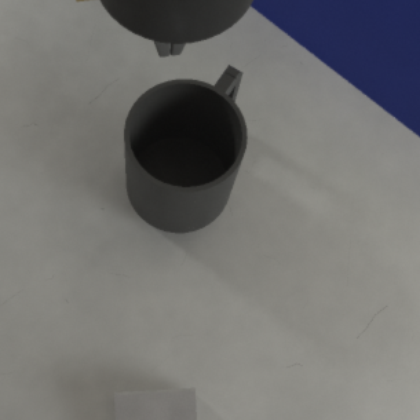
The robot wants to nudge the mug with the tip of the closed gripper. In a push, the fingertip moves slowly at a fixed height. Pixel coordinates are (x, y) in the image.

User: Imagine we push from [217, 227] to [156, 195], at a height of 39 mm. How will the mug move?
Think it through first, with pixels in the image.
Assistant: In the image, it goes mostly left.
The center of mass is at [185, 157].
The push's line passes below the center of mass.
Pushing left, below the center of mass, turns it clockwise.
Answer: It slides, and turns clockwise by about 35° (seen from above).
